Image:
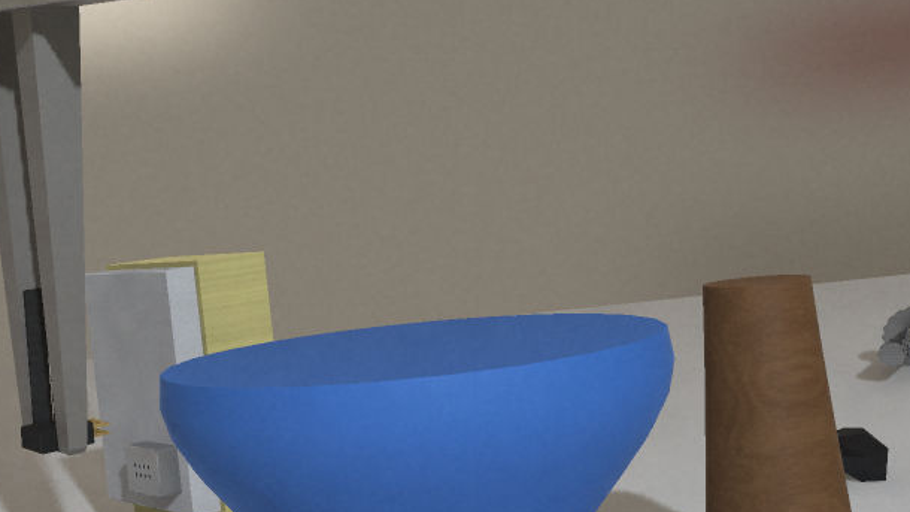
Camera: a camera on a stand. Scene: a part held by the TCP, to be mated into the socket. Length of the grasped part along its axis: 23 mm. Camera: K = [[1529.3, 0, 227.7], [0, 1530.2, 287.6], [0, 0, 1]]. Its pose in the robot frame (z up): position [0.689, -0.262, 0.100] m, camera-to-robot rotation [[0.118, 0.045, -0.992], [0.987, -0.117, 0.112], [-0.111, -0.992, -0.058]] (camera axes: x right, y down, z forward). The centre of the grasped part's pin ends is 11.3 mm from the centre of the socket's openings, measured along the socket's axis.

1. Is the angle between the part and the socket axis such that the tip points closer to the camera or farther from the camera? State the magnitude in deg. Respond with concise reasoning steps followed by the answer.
Tip at [101, 425]
20 mm back along its center line: [39, 438]
If it were straight, that would be at [37, 438]
The difference has a component of 1.8 px closer to the camera
At about 1.53 px/mm, that's 1.8 / 1.53 = 1.2 mm
Its back end leans asin(1.2 / 20) = 3° that way, so its tip points farther from the camera
Answer: farther, 3 degrees
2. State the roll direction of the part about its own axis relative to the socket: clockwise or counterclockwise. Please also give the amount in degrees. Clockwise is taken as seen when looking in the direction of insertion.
clockwise, 6 degrees
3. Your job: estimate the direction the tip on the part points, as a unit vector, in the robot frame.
[-0.49, 0.87, 0.00]
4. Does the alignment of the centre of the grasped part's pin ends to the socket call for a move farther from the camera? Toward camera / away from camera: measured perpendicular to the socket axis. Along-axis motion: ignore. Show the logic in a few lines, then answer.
Tip at [101, 425], socket at [142, 471]
Gap along the axis ≈ 11.3 mm
Pushed straight in, it lands at [136, 419]
Its miss has a component of 4.7 px closer to the camera
Scale that way ≈ 1.65 px/mm
Offset = 4.7 / 1.65 = 2.8 mm
Answer: yes
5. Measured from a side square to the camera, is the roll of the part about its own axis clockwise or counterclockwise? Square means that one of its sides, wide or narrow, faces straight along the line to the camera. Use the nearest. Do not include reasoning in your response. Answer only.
clockwise
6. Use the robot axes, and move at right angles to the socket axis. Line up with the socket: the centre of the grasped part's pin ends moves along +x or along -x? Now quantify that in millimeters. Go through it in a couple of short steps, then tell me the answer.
Move down in the image ≈ 14.9 mm, along [0.15, 0.08, -0.99]
Move farther from the camera ≈ 2.8 mm, along [-0.88, -0.43, -0.17]
x: 14.9 × 0.15 + 2.8 × -0.88 = -0.2 mm
Answer: -x, 0.2 mm
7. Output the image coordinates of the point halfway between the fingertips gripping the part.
[55, 446]
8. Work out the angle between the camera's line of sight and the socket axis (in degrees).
62 degrees
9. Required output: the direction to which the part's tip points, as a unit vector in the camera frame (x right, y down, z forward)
[0.80, -0.12, 0.58]
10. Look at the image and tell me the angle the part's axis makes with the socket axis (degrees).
3 degrees
